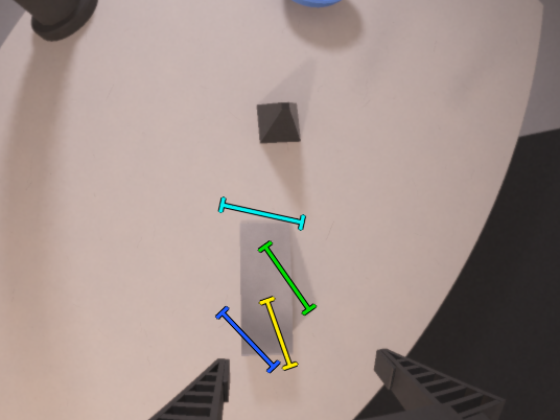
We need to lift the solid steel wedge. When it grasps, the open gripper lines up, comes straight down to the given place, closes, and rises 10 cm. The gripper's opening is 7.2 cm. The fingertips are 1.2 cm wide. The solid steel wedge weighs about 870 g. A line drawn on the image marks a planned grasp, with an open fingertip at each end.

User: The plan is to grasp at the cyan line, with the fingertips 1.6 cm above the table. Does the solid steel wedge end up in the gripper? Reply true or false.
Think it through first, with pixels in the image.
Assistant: Open fingertips: (222, 204) and (301, 222)
Way in: clear.
Between the pads: nothing. They close 1.2 cm short of it.
Answer: false
